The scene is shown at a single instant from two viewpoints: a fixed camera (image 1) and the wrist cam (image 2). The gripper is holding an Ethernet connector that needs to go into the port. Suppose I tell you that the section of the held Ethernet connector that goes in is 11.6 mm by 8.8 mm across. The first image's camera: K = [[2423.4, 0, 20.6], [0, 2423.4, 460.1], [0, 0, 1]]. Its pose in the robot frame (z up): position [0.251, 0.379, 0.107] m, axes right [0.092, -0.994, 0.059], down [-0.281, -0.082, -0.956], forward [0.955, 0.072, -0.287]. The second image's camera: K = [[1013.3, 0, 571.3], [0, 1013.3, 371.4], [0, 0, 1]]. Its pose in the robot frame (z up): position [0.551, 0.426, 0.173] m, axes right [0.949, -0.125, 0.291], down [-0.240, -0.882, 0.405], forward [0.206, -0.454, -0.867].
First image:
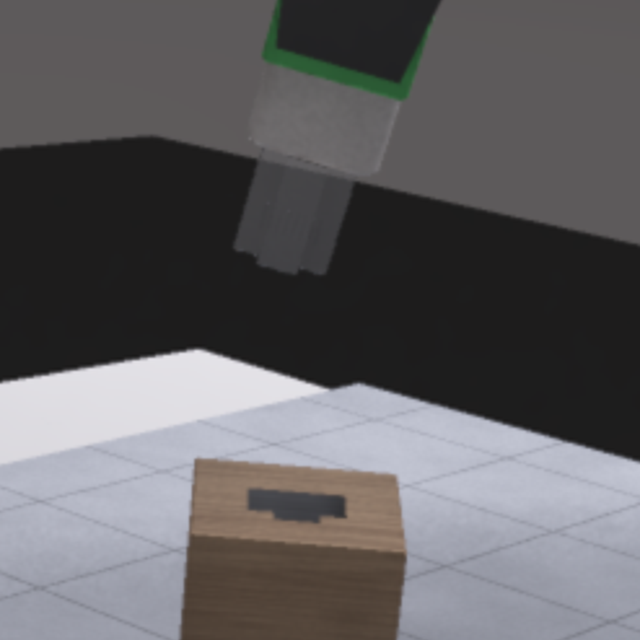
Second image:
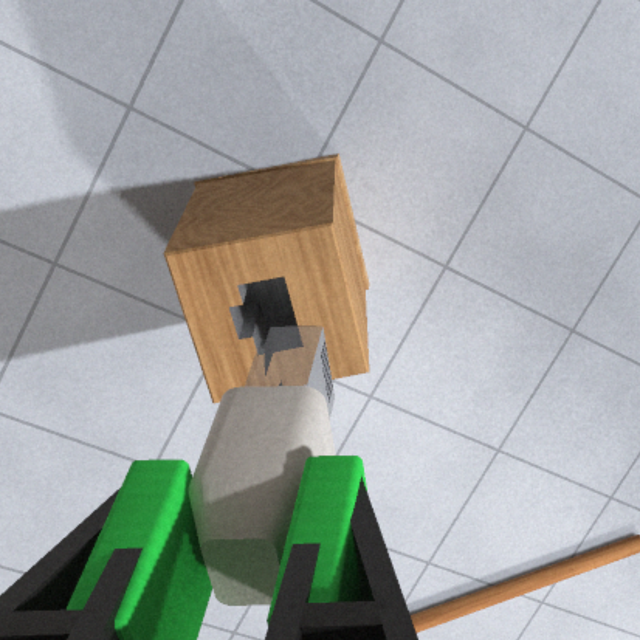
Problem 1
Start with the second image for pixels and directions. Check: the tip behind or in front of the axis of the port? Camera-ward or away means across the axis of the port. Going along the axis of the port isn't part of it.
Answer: in front

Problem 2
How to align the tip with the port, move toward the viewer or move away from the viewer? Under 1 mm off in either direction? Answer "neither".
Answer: away

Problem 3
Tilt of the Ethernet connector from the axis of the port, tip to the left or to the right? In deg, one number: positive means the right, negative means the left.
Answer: 6

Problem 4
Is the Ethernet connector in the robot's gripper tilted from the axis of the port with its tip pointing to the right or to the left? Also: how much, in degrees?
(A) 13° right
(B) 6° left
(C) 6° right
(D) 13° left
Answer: C

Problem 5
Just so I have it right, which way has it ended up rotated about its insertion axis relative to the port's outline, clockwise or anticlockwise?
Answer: Clockwise

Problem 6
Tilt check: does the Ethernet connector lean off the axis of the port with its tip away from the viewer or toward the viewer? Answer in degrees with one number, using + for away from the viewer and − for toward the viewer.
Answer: -13

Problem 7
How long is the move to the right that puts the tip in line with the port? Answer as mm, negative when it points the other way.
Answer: -5.3
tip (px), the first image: (282,251)
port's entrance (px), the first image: (296,503)
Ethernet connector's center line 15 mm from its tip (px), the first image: (315,143)
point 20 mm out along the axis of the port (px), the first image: (311,351)
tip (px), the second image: (303,362)
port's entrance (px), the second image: (271,316)
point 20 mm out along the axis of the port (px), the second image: (261,370)
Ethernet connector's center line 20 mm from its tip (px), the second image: (274,465)
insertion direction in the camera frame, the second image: [-0.20, -0.43, 0.88]
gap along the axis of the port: 30.1 mm
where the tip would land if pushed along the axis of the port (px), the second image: (310,281)
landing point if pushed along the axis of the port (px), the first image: (261,477)

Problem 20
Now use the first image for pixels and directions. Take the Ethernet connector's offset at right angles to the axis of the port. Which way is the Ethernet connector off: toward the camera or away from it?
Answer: Away from the camera, 7.2 mm.

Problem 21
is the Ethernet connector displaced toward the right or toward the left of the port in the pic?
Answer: toward the left

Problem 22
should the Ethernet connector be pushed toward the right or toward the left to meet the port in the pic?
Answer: toward the right
